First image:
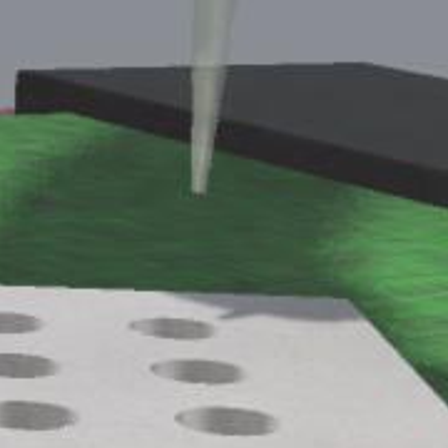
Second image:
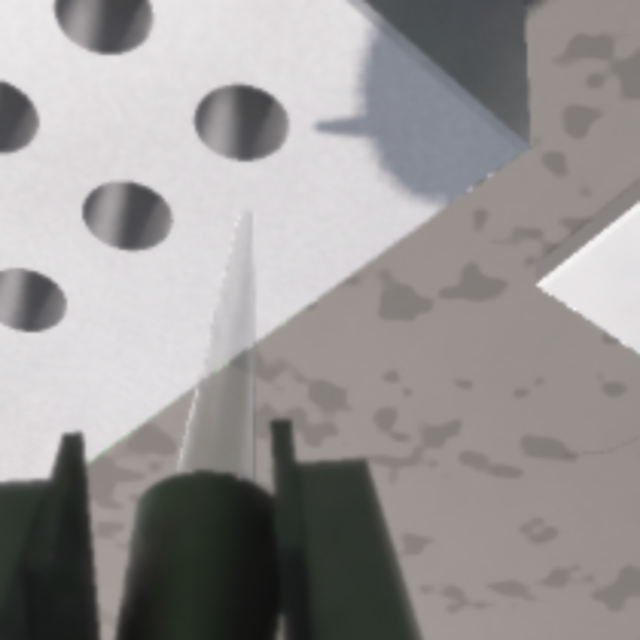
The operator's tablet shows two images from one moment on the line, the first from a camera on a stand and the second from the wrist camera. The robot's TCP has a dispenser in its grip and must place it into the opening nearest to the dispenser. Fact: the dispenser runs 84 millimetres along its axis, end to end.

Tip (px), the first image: (198,191)
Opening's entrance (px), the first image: (175,328)
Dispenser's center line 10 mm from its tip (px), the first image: (209,71)
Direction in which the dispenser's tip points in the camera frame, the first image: [-0.09, 0.92, 0.38]
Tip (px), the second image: (246,215)
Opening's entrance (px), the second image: (241,123)
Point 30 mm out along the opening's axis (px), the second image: (201,370)
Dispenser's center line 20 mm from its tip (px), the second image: (225,394)
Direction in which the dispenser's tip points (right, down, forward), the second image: [0.04, -0.68, 0.74]
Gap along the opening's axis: 12 mm
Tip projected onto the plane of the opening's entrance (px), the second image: (259,127)
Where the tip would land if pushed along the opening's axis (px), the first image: (189,327)

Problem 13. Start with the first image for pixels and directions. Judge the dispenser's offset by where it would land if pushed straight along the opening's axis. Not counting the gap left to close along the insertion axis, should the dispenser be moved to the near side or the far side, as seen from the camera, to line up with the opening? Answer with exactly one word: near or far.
near

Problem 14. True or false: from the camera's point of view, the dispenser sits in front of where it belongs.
False

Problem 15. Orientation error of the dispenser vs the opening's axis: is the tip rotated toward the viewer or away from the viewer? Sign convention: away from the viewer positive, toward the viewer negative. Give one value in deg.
-1

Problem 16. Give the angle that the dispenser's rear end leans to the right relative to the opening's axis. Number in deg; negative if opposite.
+1
